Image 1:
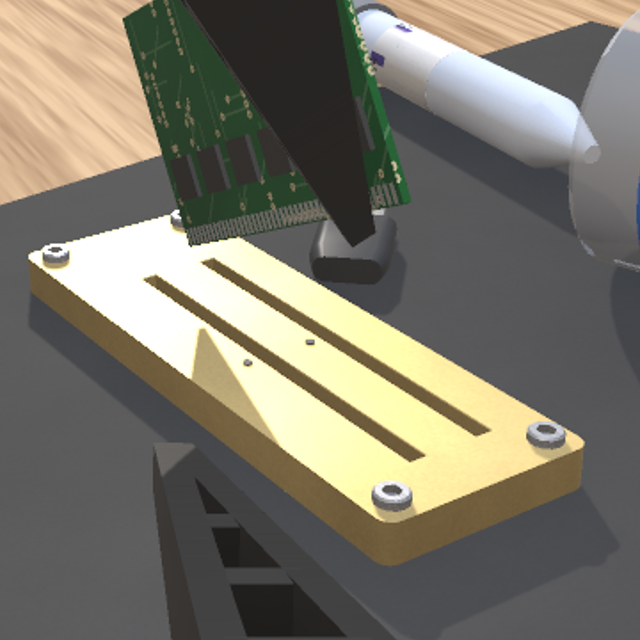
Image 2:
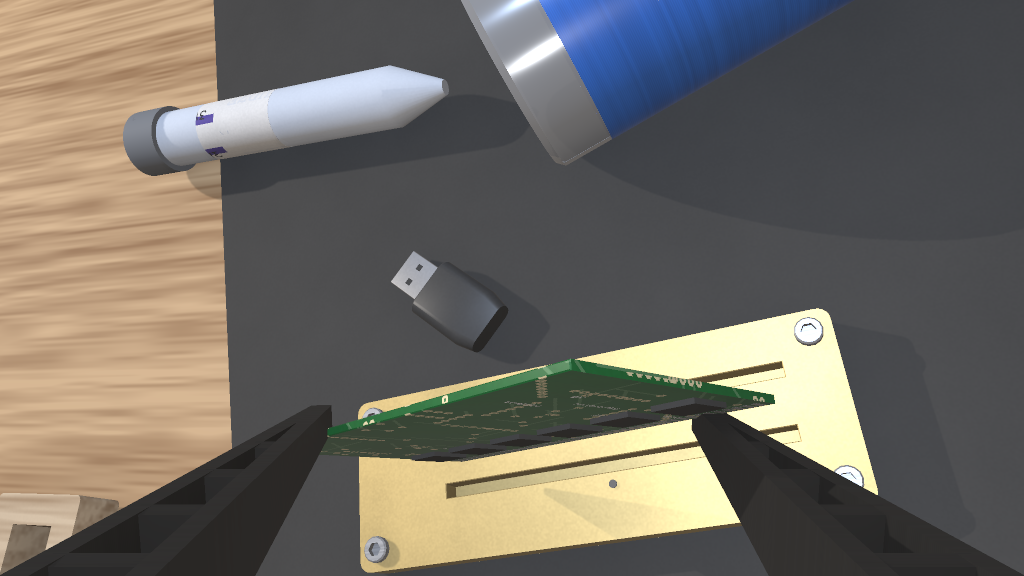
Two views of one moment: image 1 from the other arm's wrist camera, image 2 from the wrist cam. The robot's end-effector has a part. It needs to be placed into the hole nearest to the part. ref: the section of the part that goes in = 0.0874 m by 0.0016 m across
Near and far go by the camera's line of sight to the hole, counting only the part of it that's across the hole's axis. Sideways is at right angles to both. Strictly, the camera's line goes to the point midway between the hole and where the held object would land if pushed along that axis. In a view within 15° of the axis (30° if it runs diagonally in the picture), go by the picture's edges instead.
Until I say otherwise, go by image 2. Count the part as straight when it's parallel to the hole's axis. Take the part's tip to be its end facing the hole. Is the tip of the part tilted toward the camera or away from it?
toward

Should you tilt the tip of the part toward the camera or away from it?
away
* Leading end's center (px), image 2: (590, 434)
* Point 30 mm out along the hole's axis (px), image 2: (573, 442)

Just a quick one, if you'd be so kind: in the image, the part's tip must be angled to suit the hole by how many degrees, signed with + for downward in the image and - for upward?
+18°

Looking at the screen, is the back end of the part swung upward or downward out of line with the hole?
downward
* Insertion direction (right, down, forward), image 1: [0.05, 0.92, 0.39]
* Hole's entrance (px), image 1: (267, 356)
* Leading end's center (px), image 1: (285, 227)
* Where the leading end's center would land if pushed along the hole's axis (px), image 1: (284, 362)

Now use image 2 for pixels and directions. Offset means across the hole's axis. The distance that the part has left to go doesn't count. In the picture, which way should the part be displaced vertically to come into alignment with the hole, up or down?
Down

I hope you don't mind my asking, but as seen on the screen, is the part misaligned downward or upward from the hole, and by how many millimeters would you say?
Upward, 3 mm
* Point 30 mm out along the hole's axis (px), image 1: (267, 218)
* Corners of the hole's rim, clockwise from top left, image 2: (446, 484), (795, 425), (799, 440), (447, 498)

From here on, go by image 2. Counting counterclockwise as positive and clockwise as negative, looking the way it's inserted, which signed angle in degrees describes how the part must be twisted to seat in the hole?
5°

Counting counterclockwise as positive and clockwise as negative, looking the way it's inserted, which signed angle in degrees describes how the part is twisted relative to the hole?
-5°
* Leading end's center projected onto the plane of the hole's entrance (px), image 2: (623, 455)
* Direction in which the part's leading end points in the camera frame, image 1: [0.28, 0.96, 0.00]

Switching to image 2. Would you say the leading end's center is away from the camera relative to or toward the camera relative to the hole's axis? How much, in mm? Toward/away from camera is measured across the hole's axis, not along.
Toward, 2 mm

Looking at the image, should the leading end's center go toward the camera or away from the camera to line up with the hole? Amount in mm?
Away, 2 mm
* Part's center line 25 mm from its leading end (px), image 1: (248, 101)
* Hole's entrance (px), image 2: (610, 464)
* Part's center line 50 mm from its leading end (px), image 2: (394, 416)

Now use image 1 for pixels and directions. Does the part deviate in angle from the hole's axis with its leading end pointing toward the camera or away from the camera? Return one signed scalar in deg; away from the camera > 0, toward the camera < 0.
-21

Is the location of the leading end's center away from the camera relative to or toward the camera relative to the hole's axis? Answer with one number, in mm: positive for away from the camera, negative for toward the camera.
-2
